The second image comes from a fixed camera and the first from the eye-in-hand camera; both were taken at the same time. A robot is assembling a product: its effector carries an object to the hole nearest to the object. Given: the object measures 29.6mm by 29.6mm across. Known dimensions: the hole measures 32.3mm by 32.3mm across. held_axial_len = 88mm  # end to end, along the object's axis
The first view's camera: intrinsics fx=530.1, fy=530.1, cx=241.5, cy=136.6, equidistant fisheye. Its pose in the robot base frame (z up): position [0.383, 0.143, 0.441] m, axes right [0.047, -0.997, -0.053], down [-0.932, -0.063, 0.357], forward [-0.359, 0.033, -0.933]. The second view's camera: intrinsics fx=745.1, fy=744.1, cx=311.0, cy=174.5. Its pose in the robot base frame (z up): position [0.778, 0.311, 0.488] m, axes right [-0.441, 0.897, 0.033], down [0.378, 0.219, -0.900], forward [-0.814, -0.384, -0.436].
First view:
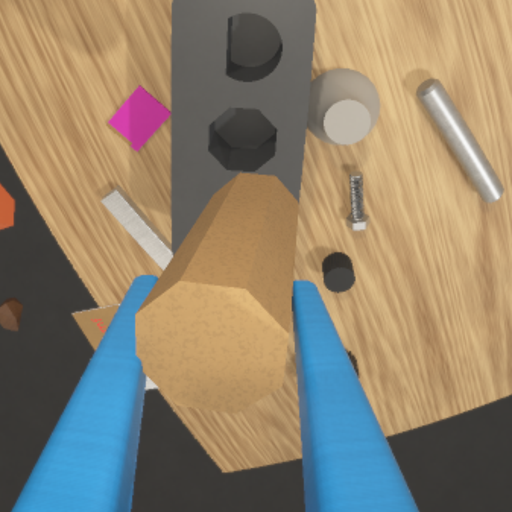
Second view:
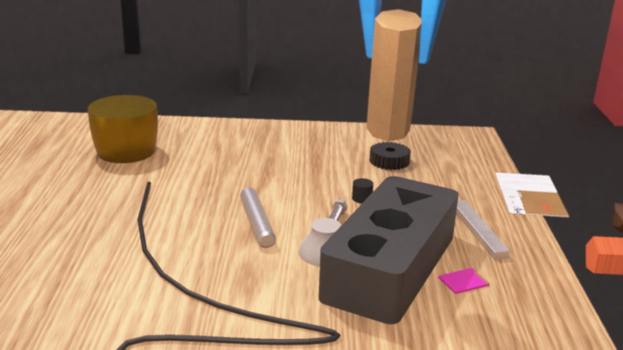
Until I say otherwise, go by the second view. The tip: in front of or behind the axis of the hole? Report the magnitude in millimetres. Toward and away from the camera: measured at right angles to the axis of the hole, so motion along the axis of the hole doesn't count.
1 mm behind
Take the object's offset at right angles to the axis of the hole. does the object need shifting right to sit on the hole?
yes
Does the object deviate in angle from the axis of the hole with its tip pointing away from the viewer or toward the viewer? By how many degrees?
12° away
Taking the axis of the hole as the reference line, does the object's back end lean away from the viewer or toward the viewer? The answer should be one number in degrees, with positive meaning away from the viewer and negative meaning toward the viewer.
-12
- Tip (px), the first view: [254, 215]
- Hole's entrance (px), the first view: [242, 140]
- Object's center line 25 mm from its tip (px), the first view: [246, 240]
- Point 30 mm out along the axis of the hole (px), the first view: [238, 166]
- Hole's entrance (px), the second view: [391, 219]
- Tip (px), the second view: [388, 129]
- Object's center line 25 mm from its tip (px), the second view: [391, 100]
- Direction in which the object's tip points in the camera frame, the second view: [-0.02, 0.79, 0.61]
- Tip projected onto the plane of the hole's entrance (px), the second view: [380, 217]
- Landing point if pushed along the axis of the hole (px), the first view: [259, 138]
